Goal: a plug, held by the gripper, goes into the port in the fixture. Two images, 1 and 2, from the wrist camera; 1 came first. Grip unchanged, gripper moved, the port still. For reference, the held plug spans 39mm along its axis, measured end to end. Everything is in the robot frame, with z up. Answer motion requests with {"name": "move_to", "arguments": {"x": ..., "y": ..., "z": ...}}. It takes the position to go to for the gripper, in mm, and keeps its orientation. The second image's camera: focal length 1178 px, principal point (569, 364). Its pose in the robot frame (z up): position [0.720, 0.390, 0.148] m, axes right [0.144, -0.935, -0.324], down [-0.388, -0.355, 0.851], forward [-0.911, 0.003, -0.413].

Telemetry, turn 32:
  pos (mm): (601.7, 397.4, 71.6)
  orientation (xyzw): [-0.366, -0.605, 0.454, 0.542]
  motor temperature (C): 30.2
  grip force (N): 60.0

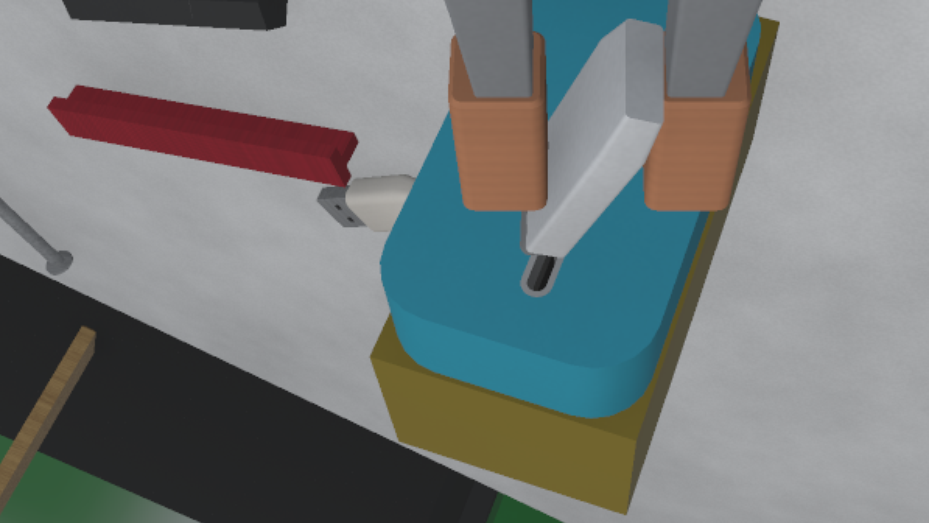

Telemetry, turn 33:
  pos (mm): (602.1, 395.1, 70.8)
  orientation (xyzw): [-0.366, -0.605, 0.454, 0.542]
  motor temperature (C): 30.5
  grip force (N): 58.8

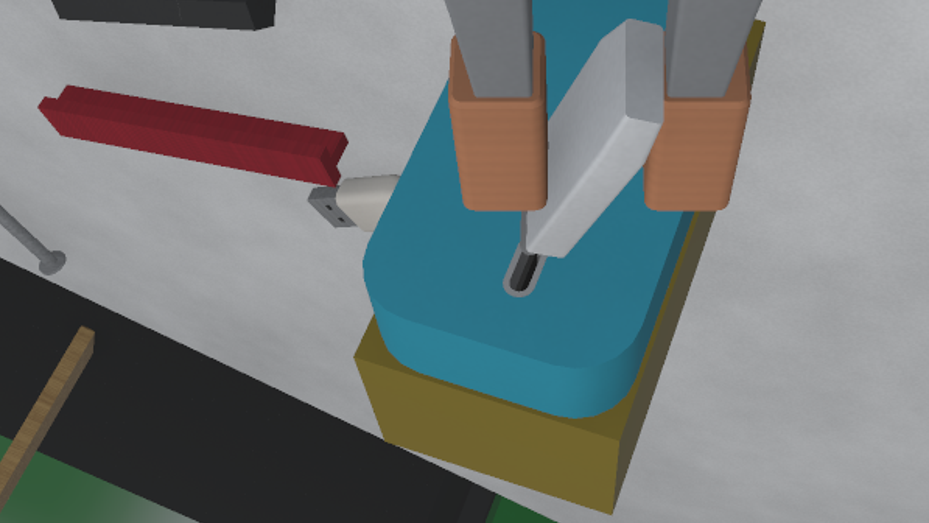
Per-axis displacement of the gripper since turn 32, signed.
(0.4, -2.3, -0.8)
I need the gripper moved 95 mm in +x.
{"name": "move_to", "arguments": {"x": 697.1, "y": 395.1, "z": 70.8}}
